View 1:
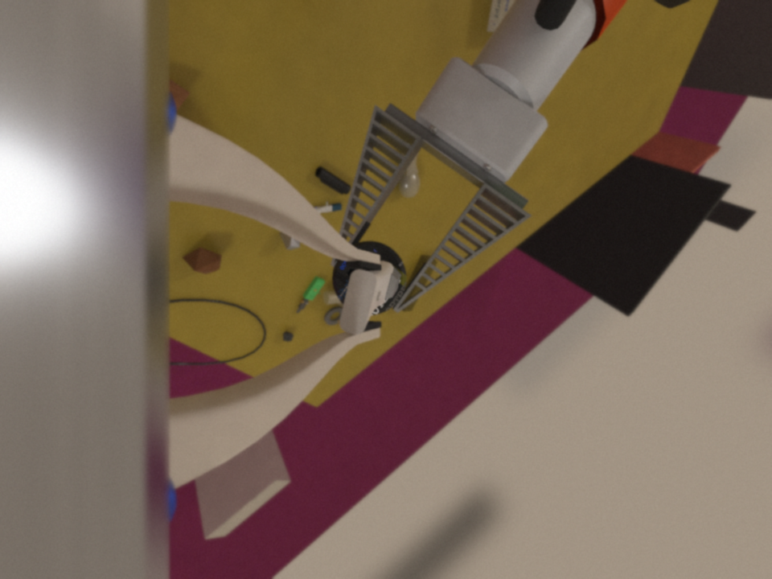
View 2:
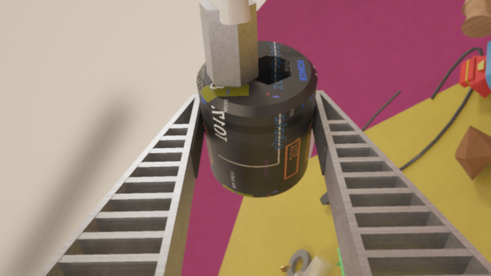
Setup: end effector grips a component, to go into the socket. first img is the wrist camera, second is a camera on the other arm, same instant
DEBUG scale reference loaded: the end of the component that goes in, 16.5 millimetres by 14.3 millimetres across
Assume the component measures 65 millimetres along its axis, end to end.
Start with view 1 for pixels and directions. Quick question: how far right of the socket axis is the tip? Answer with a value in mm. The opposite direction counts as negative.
+12.5
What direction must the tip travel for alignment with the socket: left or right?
left
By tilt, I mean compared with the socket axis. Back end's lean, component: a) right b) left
b
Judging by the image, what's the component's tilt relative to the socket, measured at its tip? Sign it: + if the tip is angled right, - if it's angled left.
6°
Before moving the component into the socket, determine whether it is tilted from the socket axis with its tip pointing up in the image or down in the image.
up
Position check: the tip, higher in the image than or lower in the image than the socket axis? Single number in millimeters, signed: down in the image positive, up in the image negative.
+2.0
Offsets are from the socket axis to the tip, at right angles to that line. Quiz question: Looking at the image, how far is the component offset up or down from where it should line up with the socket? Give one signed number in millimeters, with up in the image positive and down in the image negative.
-2.0 mm
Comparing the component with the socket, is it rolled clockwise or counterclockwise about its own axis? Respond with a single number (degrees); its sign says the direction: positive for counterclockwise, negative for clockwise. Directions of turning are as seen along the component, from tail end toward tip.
+20
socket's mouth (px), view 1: x=362, y=274
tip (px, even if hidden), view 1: x=386, y=278
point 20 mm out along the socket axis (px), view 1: x=358, y=271
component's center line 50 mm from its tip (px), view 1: x=367, y=294
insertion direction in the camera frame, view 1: [0.01, 0.00, 1.00]
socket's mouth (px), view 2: x=267, y=68
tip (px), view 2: x=232, y=76
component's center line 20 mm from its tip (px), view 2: x=228, y=12
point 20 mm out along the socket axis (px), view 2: x=267, y=12
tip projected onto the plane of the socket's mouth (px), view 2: x=232, y=80
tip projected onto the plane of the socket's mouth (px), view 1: x=386, y=278
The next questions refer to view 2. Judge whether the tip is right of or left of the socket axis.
left
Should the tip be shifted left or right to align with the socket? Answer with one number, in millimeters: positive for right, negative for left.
+11.4
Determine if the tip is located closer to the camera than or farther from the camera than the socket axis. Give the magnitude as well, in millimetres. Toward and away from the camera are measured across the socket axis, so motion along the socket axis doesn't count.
closer, 5.4 mm
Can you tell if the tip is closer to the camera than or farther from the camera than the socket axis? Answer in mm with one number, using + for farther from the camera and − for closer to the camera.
-5.4
